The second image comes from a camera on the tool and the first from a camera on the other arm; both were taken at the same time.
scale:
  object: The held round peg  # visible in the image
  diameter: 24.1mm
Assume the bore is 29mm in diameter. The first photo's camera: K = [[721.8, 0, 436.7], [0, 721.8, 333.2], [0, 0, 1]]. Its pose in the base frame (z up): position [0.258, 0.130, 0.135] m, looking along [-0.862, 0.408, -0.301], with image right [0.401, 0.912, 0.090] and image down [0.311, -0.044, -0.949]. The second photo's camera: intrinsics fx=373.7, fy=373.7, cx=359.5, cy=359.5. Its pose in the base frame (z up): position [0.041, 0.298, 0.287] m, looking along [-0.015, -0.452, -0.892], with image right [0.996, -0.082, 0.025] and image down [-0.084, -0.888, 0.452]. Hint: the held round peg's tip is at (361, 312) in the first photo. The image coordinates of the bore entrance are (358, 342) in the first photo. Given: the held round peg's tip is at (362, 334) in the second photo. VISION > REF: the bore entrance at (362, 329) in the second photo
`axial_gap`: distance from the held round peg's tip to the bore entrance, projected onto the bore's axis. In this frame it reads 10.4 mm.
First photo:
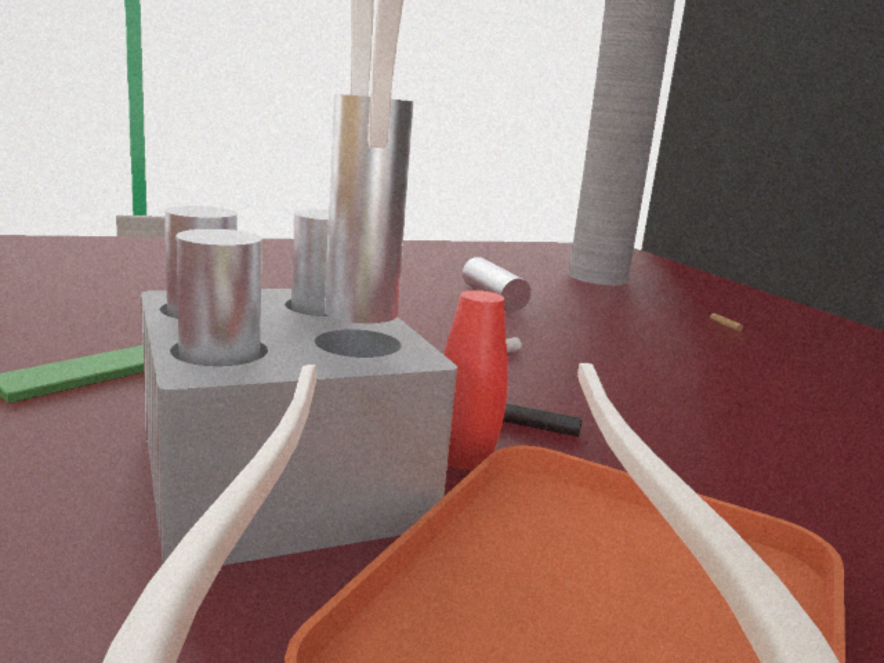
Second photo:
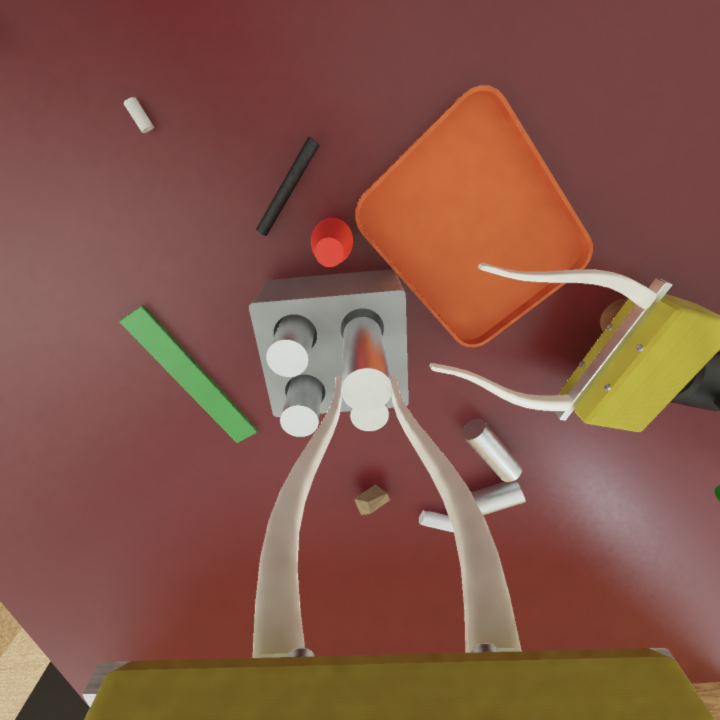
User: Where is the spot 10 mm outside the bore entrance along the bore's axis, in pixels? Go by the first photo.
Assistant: (360, 314)

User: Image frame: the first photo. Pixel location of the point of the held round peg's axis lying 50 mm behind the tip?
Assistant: (370, 157)

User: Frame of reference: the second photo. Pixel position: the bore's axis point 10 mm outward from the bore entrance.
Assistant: (362, 335)

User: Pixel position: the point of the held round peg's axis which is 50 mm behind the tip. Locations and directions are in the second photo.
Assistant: (365, 372)

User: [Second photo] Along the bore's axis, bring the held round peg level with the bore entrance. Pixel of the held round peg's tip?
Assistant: (361, 328)

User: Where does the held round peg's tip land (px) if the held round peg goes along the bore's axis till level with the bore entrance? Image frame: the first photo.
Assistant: (359, 342)

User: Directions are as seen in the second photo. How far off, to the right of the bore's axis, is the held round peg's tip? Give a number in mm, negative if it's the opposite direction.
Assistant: -0.3

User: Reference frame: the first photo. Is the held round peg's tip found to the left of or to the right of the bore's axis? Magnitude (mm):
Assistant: Right, 0.4 mm
